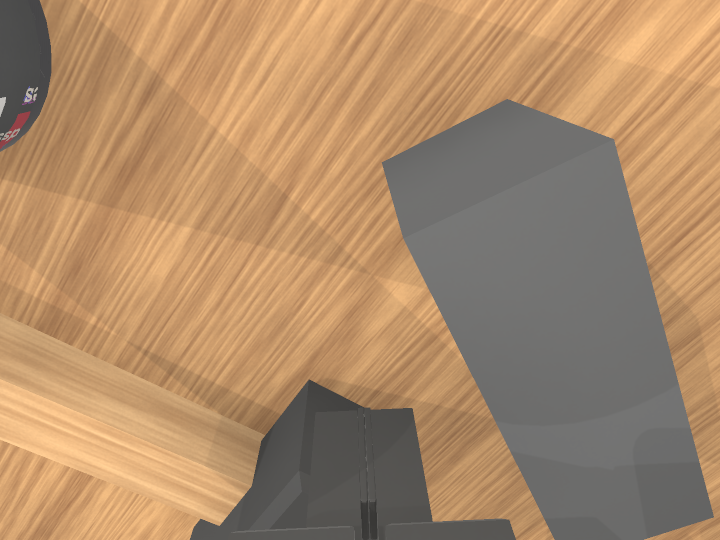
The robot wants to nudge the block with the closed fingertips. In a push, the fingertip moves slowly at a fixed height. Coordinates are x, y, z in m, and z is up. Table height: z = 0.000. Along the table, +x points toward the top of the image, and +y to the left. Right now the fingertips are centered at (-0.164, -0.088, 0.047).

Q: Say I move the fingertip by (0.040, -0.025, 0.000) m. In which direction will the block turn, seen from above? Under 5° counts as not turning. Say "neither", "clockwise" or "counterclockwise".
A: clockwise

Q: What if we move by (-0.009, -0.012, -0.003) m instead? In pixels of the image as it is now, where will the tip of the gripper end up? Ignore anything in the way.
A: (413, 444)

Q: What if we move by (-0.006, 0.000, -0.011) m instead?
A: (363, 409)

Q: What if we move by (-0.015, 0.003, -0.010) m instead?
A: (349, 441)

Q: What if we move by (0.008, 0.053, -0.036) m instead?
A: (172, 315)
